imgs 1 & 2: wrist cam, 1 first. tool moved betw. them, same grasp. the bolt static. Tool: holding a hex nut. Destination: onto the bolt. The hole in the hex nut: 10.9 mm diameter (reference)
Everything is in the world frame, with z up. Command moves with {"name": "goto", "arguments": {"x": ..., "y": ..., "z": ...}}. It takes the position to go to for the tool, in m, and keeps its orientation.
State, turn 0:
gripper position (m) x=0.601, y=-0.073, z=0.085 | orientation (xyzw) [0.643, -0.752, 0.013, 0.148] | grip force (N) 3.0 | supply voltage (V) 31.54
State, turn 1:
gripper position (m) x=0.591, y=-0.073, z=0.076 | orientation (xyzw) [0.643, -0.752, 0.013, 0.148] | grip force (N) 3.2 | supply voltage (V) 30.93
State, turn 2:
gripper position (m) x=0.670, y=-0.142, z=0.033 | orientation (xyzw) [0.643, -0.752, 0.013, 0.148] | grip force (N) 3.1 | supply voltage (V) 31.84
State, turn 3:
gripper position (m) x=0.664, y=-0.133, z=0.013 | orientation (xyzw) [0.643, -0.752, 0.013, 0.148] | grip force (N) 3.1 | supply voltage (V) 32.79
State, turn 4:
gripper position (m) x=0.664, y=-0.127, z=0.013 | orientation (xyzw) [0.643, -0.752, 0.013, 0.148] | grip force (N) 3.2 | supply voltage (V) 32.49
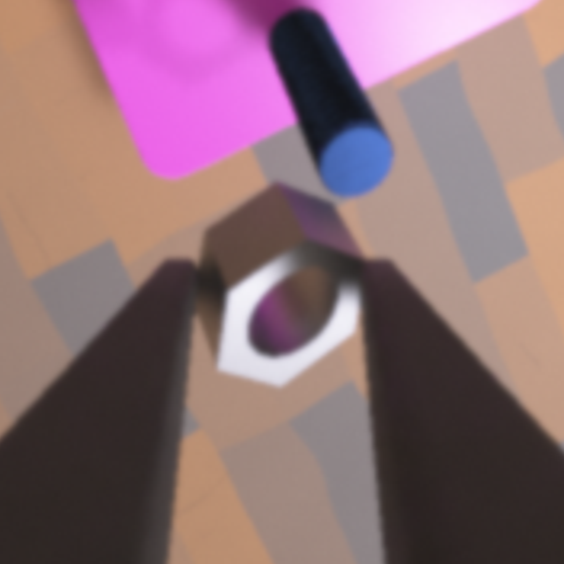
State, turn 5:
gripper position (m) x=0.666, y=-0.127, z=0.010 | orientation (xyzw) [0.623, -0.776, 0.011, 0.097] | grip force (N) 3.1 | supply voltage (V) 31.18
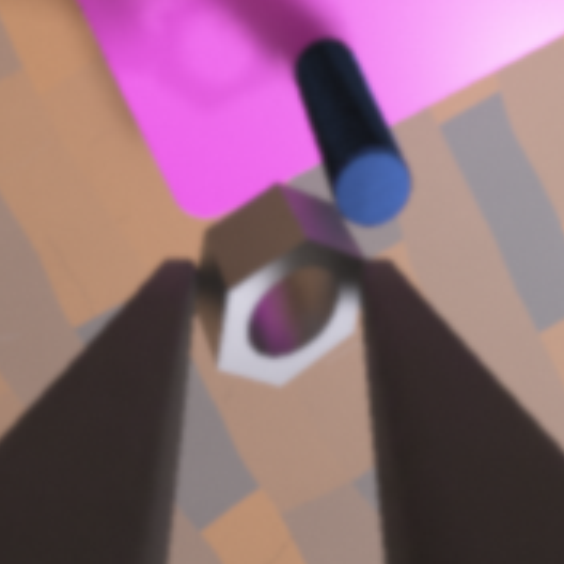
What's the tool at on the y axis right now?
-0.127 m
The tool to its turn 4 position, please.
{"name": "goto", "arguments": {"x": 0.664, "y": -0.127, "z": 0.013}}
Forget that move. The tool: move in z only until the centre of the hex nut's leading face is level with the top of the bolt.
{"name": "goto", "arguments": {"x": 0.666, "y": -0.127, "z": 0.007}}
